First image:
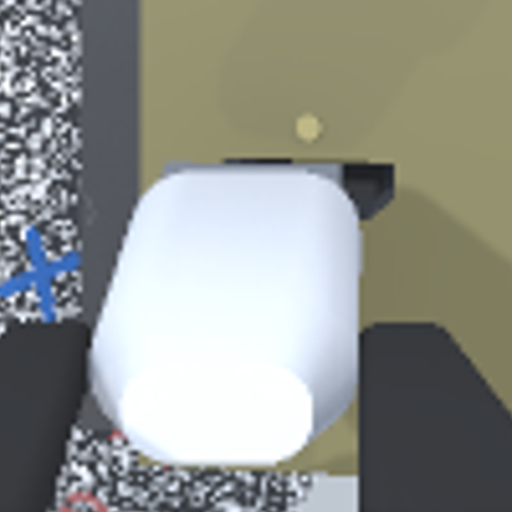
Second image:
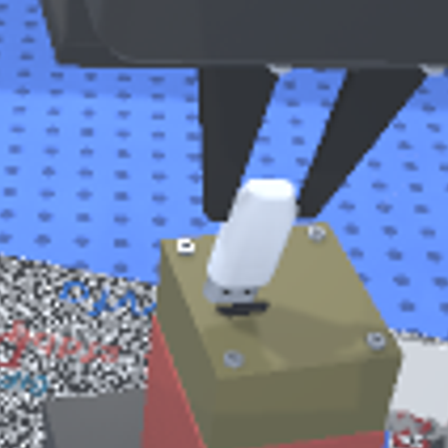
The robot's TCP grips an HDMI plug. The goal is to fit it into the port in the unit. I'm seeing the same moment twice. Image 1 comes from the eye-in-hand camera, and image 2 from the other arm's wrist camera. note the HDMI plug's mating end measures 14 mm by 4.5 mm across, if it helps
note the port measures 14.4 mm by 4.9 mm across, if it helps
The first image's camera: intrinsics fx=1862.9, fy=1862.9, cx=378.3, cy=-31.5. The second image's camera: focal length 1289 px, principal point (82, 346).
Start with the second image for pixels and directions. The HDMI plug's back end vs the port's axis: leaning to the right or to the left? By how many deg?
9.0° right
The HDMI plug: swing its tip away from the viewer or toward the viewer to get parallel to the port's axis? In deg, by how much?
5.6° toward
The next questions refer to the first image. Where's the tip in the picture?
(253, 188)
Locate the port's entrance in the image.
(308, 189)
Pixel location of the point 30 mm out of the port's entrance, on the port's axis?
(246, 283)
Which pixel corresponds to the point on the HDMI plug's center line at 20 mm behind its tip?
(237, 289)
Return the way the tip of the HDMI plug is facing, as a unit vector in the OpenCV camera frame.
[-0.01, -0.24, 0.97]
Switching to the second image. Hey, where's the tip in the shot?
(230, 297)
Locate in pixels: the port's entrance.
(243, 309)
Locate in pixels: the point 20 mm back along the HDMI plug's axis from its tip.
(250, 243)
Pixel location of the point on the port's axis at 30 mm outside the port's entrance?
(257, 216)
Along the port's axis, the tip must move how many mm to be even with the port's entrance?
4.0 mm
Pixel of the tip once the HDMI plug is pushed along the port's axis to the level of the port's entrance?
(228, 308)
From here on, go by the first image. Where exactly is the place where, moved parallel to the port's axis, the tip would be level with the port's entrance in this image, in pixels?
(261, 178)
